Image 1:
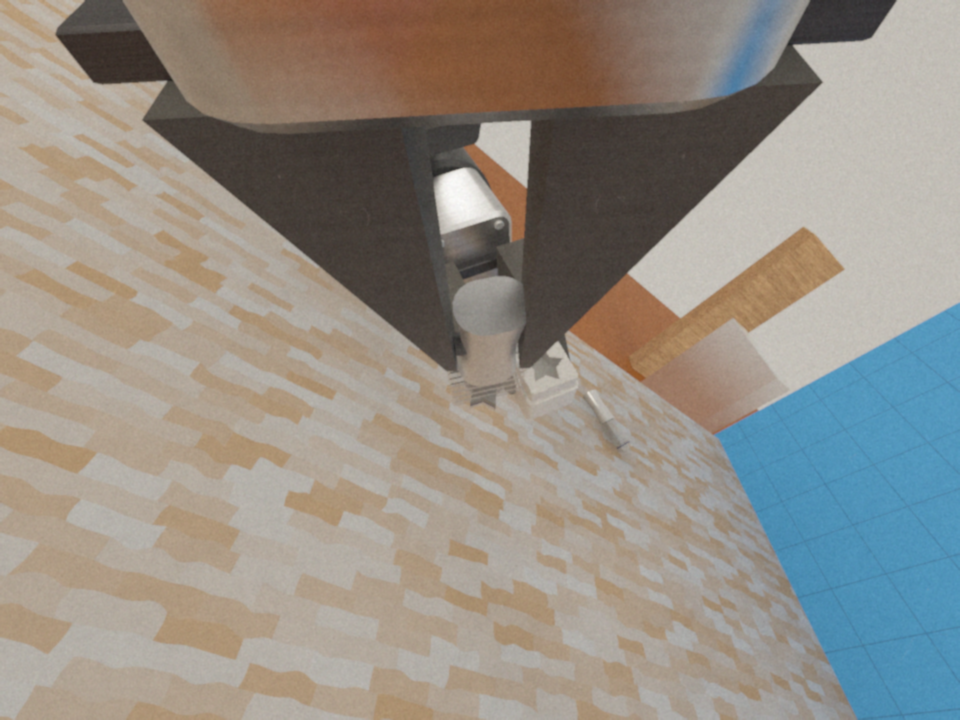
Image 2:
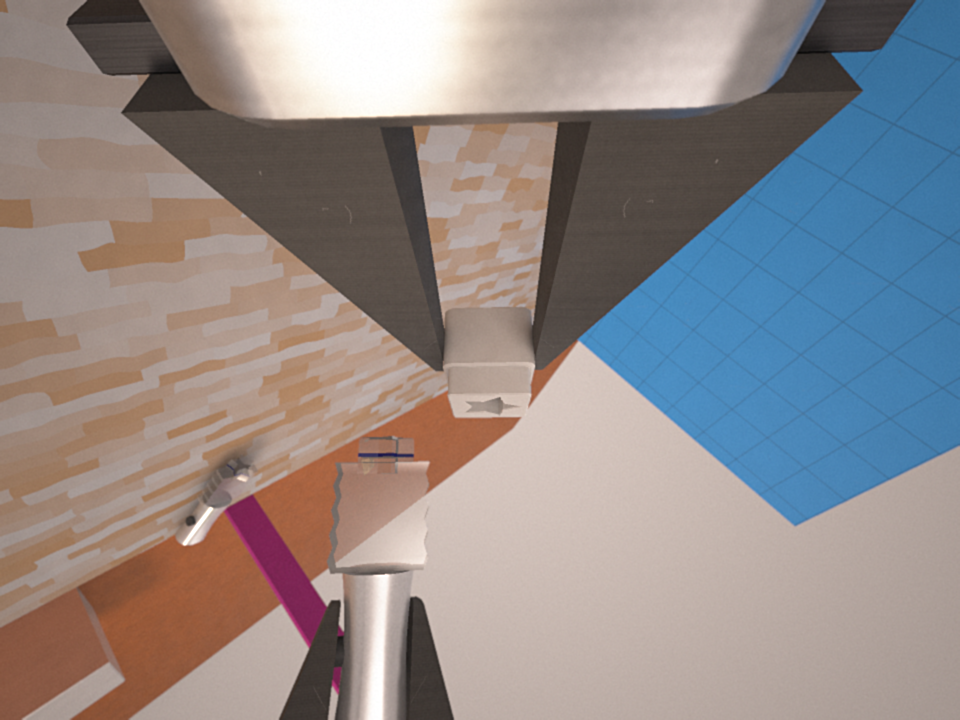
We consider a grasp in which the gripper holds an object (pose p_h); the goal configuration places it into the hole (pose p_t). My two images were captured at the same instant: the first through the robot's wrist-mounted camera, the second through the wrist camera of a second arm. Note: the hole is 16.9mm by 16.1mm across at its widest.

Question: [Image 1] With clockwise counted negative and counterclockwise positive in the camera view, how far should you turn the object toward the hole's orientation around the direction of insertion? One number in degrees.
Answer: +9°

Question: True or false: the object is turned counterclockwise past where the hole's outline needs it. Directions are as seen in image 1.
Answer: False

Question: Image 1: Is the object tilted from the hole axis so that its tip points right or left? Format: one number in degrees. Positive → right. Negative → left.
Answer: -4

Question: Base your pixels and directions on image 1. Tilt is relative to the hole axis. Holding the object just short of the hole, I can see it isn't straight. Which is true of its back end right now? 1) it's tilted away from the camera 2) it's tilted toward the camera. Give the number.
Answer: 2

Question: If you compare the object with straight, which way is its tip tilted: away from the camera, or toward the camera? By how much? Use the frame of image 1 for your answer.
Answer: Away from the camera, 7 degrees

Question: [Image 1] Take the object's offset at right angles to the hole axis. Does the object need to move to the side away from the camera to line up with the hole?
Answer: Yes

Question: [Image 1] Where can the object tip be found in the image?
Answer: (483, 394)

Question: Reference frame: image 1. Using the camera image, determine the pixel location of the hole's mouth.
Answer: (544, 365)

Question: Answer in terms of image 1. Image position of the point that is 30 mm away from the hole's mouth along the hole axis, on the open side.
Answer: (552, 326)

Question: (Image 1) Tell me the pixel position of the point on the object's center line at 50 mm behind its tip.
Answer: (488, 342)

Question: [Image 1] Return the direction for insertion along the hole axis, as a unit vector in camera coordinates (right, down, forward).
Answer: [0.04, 0.49, 0.87]

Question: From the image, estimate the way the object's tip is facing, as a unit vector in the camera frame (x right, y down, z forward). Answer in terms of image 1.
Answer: [-0.02, 0.37, 0.93]

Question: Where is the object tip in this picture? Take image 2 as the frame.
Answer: (385, 438)

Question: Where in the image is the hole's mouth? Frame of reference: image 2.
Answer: (489, 407)

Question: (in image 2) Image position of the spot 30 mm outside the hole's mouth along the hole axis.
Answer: (491, 519)

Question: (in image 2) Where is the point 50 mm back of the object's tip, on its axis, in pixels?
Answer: (375, 634)

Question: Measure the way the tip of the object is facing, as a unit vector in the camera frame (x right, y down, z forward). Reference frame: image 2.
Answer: [-0.01, -0.96, 0.27]

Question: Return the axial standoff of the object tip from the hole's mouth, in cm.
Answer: 0.74 cm

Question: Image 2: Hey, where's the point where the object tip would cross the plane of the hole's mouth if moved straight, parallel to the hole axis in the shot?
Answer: (387, 413)

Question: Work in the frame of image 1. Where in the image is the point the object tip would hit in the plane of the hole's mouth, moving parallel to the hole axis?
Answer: (484, 401)
